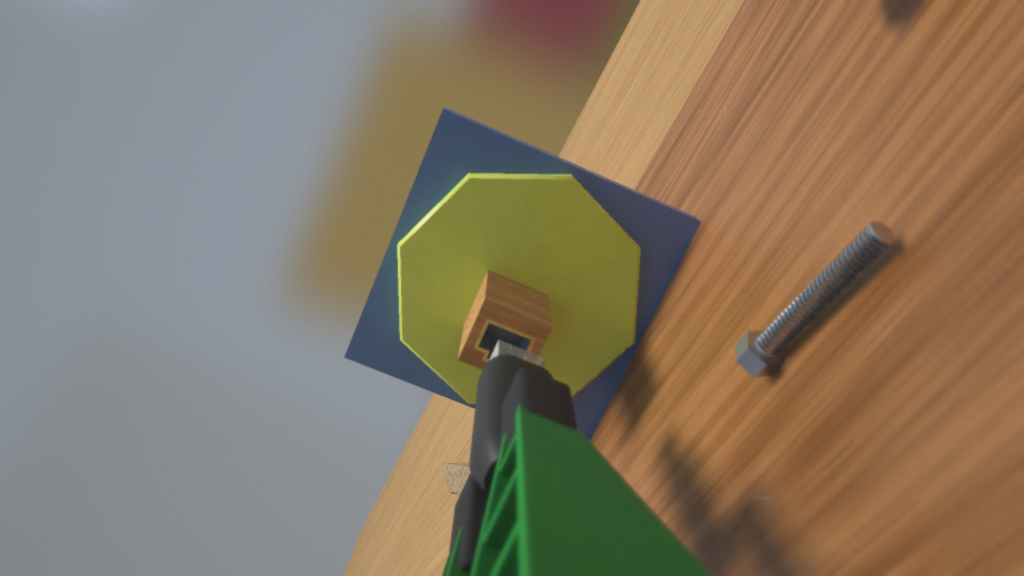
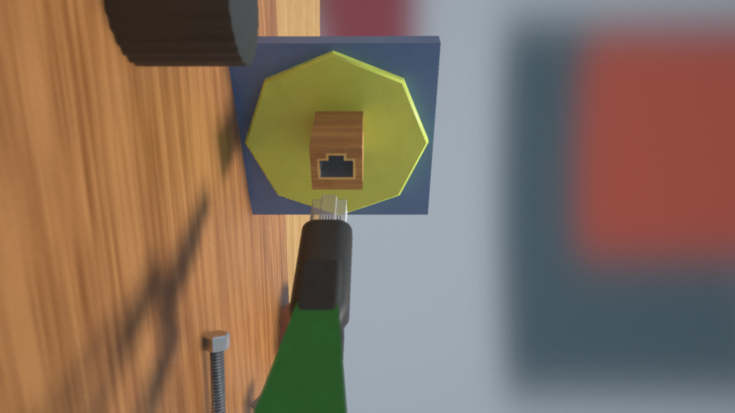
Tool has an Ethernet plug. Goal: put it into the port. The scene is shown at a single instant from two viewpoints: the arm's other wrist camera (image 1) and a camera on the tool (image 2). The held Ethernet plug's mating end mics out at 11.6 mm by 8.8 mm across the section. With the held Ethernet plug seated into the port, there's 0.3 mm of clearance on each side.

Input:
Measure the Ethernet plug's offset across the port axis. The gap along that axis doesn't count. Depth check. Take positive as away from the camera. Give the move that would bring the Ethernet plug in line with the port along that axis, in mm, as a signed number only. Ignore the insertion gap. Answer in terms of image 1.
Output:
+2.7
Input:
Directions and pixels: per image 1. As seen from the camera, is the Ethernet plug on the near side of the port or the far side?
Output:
near
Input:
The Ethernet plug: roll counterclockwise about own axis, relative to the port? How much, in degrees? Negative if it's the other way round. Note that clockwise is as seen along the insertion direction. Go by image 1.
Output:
0
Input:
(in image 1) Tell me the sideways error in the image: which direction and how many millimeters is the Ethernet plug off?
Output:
Right, 2.7 mm
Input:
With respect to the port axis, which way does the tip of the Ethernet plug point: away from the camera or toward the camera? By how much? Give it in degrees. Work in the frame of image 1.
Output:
0°
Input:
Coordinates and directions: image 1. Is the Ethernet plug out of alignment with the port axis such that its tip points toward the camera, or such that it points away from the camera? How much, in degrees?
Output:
0°
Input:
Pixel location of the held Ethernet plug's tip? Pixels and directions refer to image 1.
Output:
(515, 360)
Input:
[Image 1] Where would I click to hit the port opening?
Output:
(504, 343)
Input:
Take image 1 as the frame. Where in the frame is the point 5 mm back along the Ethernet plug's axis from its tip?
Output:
(515, 368)
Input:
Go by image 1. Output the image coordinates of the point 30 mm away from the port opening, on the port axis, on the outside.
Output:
(503, 389)
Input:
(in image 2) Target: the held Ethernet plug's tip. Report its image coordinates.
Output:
(330, 206)
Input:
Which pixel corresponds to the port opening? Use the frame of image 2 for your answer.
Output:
(336, 169)
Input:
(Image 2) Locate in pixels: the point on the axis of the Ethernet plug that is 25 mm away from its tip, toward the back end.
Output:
(325, 254)
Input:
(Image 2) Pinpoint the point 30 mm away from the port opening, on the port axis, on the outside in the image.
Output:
(332, 218)
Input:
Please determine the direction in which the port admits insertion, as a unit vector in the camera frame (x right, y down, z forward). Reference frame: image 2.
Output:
[0.01, -0.59, 0.81]
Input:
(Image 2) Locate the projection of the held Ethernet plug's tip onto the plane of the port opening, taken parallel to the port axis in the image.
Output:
(333, 177)
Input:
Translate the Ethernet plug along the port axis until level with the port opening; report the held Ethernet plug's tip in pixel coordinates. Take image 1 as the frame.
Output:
(515, 333)
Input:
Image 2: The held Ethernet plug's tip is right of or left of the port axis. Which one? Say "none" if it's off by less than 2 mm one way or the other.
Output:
none
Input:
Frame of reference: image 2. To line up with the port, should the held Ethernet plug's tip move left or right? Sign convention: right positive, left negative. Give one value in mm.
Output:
+1.0
